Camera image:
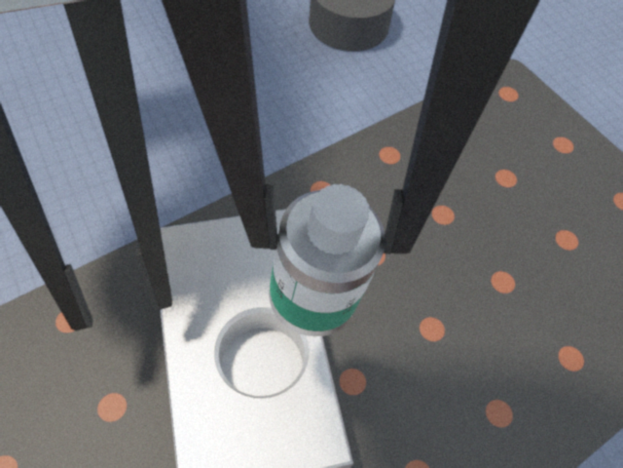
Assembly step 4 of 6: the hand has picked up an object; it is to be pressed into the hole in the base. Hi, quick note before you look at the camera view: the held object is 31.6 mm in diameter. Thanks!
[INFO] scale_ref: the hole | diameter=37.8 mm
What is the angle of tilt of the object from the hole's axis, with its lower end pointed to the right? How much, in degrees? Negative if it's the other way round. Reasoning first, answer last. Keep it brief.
Lower end at [312, 296]
50 mm back along its center line: [336, 223]
If it were straight, that would be at [324, 222]
The difference has a component of 12.1 px to the right
At about 3.51 px/mm, that's 12.1 / 3.51 = 3.4 mm
Its tail end leans asin(3.4 / 50) = 4° that way, so its lower end points to the left
So: -4
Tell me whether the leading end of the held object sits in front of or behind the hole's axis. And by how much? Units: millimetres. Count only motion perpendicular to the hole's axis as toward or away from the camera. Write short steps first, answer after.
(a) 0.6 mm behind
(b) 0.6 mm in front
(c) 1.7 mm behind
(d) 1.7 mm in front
Lower end at [312, 296], hole at [261, 351]
Gap along the axis ≈ 55.7 mm
Pushed straight in, it lands at [303, 349]
Its miss has a component of 3.8 px away from the viewer
Scale that way ≈ 2.2 px/mm
Offset = 3.8 / 2.2 = 1.7 mm
So: c
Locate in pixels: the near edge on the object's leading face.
[310, 333]
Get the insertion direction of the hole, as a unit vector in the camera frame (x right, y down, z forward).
[-0.07, 0.51, 0.86]
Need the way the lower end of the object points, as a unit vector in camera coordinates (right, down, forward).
[-0.13, 0.51, 0.85]
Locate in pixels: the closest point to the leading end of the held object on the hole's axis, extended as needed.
[260, 297]
